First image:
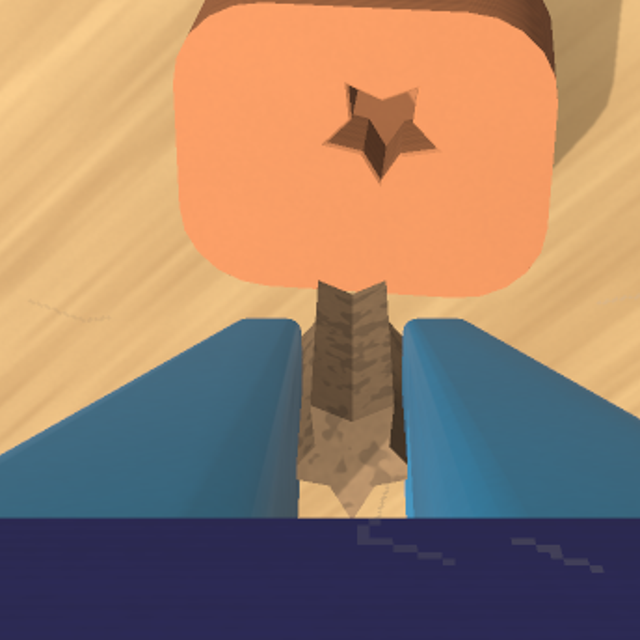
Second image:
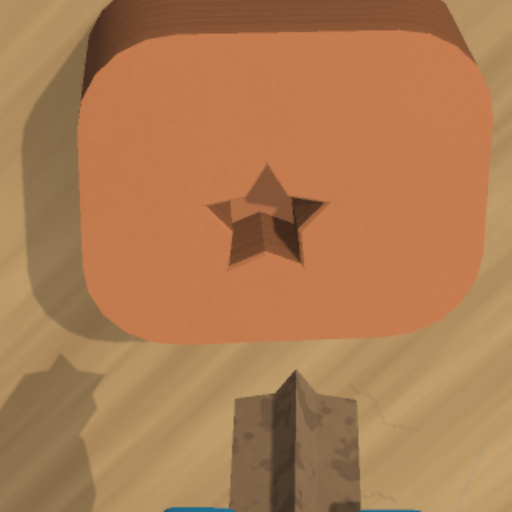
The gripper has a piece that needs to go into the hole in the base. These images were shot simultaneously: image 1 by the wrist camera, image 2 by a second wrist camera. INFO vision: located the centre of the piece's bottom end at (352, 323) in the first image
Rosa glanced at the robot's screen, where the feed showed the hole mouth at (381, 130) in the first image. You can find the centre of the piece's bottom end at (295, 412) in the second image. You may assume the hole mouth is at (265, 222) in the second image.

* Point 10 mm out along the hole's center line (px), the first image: (374, 173)
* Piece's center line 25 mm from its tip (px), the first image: (352, 457)
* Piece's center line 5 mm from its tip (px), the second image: (295, 462)
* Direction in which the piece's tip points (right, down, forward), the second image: [0.01, -0.52, 0.85]
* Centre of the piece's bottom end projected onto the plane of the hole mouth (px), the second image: (266, 203)
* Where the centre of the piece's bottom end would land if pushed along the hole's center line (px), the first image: (381, 148)

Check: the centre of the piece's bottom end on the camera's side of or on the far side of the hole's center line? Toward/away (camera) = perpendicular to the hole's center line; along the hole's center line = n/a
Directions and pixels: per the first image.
Far side

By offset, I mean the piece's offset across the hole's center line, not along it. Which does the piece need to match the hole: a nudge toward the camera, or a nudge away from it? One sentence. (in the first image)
It needs a nudge toward the camera.

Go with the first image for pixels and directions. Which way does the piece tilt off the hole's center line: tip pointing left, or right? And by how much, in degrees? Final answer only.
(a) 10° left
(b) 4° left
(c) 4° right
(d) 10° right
b

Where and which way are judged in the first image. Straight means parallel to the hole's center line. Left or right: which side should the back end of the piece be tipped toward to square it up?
Left

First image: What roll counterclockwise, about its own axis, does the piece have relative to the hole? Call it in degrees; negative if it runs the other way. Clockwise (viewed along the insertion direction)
+1

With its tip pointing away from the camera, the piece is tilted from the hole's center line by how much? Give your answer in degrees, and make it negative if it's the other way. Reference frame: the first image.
+13

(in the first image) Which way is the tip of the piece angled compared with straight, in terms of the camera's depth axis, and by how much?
Away from the camera, 13°

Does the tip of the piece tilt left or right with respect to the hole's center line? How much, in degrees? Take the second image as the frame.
Right, 7°
